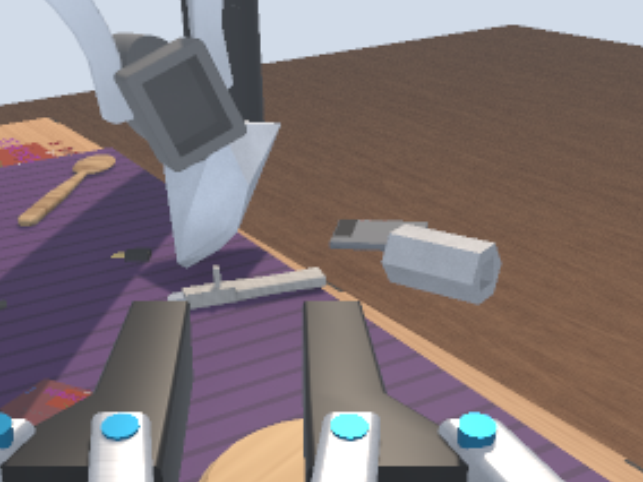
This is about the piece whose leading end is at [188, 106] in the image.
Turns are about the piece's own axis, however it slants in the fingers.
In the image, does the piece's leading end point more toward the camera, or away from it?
Toward
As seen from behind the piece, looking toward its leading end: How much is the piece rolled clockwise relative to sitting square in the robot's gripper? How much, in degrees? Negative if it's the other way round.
13
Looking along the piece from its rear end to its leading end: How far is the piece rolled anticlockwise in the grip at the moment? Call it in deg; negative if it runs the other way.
-13
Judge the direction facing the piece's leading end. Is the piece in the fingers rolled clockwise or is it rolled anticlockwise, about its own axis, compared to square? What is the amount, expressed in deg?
13 deg anticlockwise
